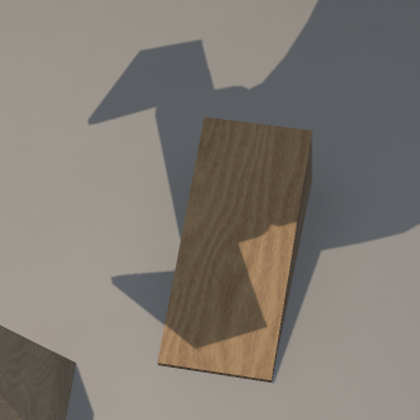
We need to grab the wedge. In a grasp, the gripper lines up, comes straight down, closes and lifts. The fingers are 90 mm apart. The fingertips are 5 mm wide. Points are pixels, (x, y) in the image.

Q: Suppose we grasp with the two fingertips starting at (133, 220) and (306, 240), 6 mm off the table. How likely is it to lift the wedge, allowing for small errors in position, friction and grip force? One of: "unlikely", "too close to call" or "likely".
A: likely
